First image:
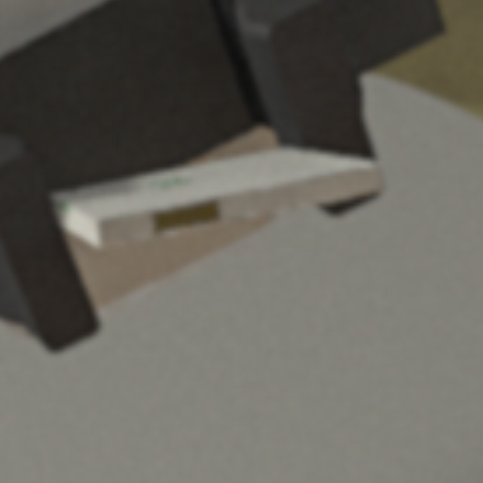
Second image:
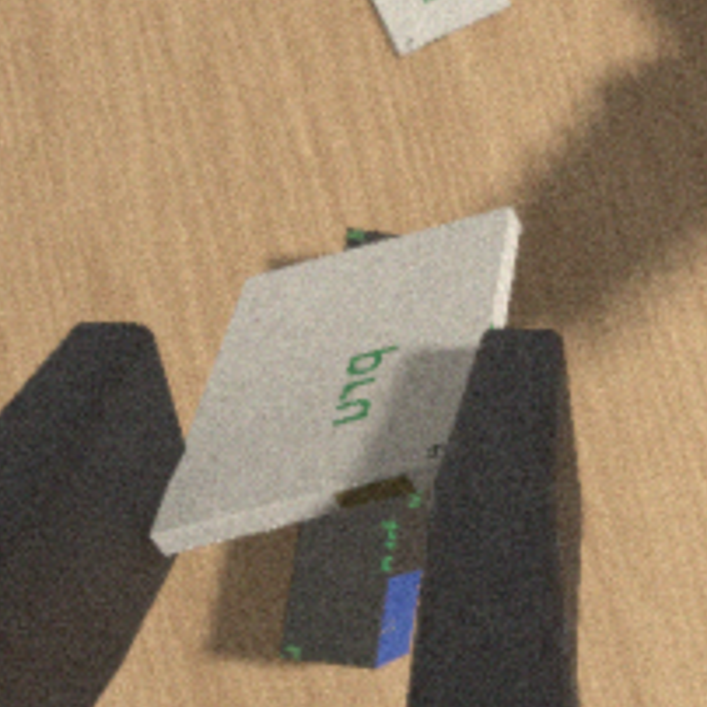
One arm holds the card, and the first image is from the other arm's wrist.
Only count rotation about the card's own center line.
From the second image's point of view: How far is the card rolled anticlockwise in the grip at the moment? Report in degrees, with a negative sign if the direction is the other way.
15.4

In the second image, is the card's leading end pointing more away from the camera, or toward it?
Away
